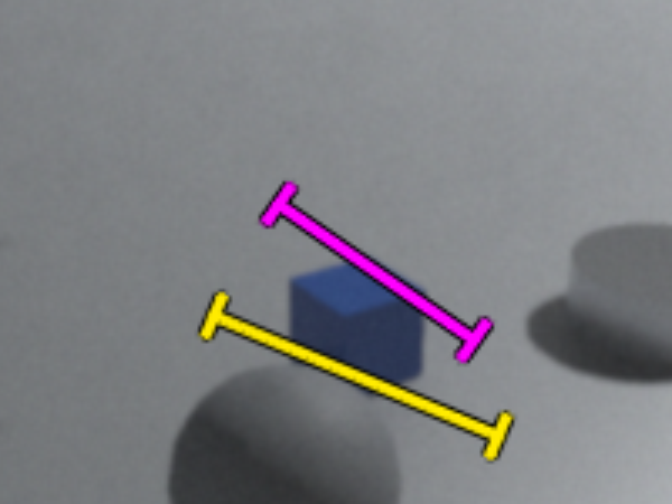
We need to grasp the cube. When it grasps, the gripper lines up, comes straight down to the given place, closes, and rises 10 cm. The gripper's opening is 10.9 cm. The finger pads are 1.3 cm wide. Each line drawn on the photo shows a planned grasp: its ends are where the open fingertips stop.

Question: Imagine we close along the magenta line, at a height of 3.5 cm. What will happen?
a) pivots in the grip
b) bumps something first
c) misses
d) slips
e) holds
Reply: c
